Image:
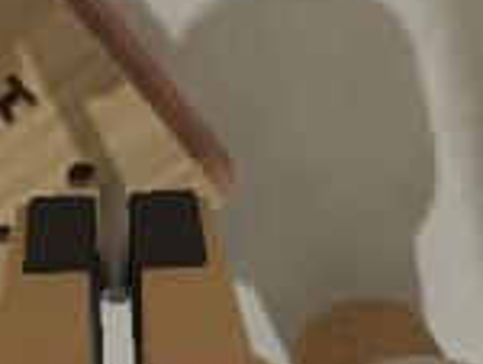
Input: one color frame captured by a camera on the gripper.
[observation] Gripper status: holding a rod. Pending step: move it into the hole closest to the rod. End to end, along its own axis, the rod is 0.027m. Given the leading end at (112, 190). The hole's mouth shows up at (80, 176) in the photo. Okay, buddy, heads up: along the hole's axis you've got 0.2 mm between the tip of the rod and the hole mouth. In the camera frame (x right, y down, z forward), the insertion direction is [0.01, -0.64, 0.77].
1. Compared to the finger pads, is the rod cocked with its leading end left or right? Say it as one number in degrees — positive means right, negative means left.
0
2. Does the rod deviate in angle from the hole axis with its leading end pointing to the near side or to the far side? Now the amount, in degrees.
0°
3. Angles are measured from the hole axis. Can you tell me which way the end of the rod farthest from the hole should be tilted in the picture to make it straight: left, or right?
Right
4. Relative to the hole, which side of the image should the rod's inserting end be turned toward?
Left
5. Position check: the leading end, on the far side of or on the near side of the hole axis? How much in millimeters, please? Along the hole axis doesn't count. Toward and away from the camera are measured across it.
far side, 2.7 mm
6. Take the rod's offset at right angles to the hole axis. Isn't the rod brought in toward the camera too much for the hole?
No
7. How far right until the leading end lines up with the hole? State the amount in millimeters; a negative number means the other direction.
-4.8
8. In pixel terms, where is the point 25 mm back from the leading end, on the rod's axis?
(115, 286)
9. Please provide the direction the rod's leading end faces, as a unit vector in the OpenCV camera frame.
[0.03, -0.64, 0.76]
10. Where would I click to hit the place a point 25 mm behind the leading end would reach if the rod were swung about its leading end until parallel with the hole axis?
(120, 284)
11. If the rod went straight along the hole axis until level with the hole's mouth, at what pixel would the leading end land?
(112, 189)
